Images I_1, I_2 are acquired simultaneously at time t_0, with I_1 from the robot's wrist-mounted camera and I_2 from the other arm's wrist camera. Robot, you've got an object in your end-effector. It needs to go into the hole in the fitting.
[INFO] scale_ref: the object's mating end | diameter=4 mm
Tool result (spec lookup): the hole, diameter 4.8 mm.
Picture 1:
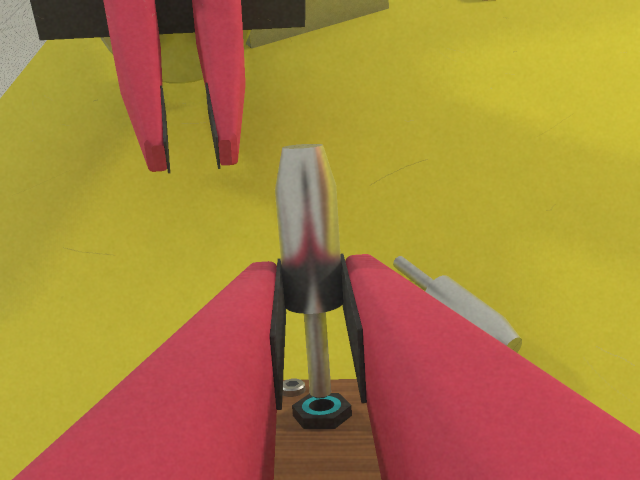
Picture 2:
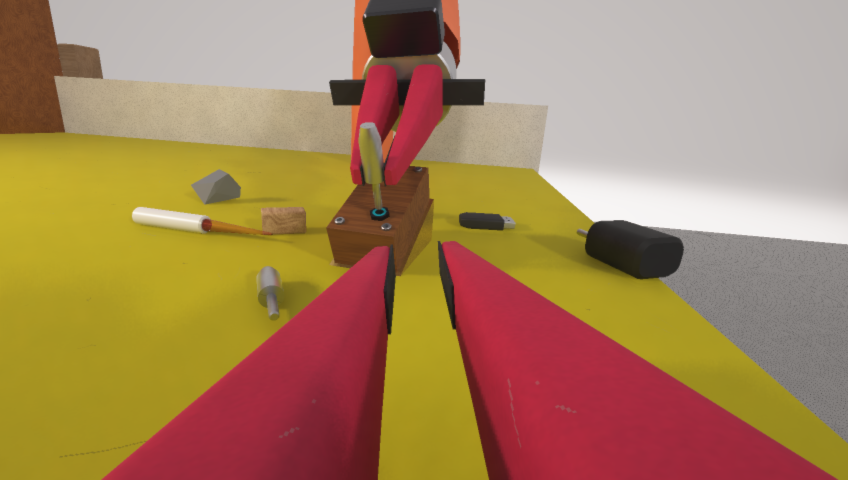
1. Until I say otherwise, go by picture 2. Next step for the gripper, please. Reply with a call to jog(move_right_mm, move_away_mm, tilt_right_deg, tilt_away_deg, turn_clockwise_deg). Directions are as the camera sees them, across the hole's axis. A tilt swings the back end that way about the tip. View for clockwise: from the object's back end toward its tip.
jog(-0.1, -0.2, 0, 0, 0)
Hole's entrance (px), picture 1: [321, 405]
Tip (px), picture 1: [320, 395]
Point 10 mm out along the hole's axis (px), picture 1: [317, 355]
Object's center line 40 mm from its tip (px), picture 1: [305, 181]
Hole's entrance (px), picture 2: [379, 211]
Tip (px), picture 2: [379, 208]
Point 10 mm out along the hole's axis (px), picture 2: [377, 196]
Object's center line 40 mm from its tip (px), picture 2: [369, 137]
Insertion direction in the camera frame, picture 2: [0.04, 0.77, 0.63]
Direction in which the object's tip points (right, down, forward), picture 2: [0.04, 0.77, 0.63]
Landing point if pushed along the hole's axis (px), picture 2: [379, 211]
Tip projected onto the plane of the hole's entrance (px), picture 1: [321, 405]

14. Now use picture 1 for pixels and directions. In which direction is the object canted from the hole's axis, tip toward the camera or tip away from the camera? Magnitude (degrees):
Toward, 0.2°

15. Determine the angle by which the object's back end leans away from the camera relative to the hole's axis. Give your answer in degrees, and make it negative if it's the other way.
0.2
